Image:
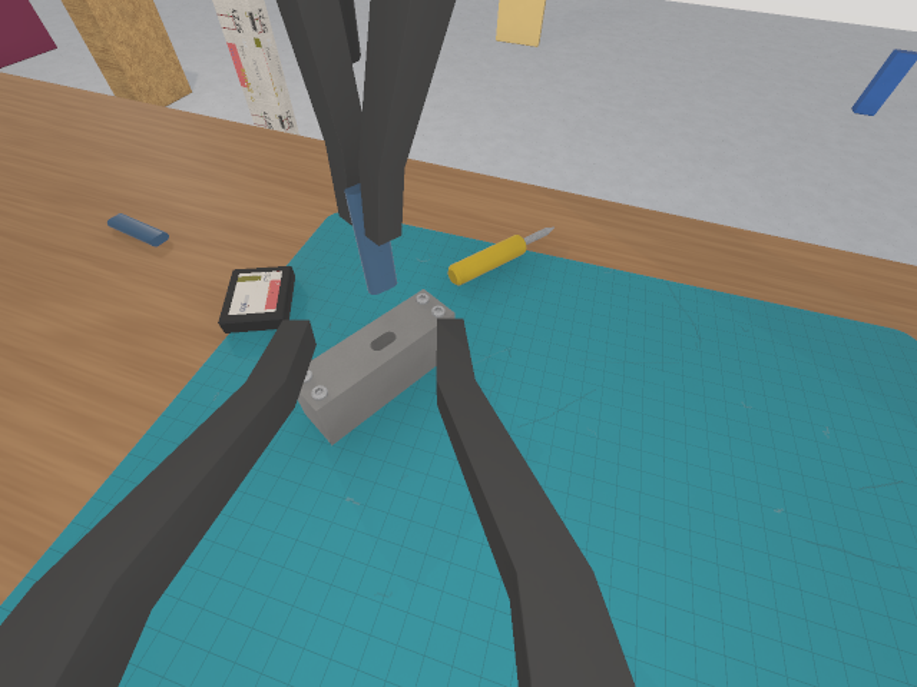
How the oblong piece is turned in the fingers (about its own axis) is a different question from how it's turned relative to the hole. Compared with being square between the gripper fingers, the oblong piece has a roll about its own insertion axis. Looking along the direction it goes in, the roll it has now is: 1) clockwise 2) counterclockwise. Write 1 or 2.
1
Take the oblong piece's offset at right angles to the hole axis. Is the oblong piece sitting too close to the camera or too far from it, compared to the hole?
Too far
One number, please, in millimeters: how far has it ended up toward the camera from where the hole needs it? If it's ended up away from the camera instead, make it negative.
-2 mm
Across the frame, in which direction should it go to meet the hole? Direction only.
left
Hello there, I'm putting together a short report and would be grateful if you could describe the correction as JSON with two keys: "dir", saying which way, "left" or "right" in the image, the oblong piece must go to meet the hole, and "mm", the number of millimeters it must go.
{"dir": "left", "mm": 3}
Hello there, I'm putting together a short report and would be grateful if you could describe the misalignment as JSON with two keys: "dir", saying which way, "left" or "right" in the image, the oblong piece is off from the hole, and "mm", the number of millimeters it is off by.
{"dir": "right", "mm": 3}
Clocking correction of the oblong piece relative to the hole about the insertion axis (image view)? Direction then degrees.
CCW 7 deg
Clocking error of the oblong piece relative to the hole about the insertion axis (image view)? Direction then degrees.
CW 7 deg
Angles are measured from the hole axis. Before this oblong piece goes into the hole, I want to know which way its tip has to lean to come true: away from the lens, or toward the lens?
Away from the lens
